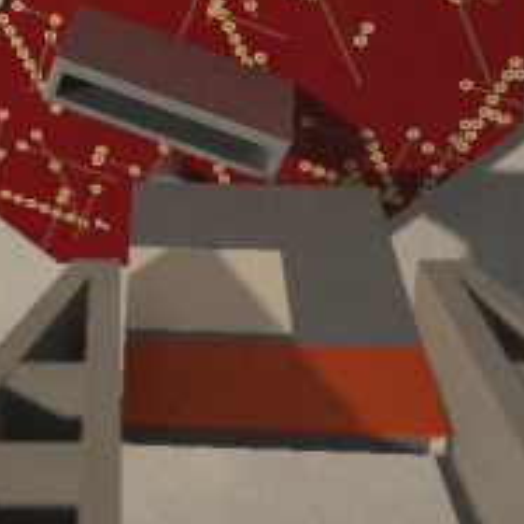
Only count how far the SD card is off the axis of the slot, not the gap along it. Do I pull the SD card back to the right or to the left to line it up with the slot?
left
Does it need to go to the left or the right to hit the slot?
left
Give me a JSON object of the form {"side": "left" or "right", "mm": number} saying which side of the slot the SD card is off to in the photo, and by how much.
{"side": "right", "mm": 10.2}
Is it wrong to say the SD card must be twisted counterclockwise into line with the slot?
Yes
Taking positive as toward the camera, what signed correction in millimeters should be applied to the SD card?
-2.1 mm
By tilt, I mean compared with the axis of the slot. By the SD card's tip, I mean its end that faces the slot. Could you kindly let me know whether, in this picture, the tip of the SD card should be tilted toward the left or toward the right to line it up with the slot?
The tip should be tilted toward the right.
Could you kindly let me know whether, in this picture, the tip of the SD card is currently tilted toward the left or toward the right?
The tip is tilted toward the left.
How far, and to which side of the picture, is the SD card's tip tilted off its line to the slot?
6° to the left
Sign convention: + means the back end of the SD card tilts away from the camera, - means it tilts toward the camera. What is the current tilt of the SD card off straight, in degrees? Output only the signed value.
-3
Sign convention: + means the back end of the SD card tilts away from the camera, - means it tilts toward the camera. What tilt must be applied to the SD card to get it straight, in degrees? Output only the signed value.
+3
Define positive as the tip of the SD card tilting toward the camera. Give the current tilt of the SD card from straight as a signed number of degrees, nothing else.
-3
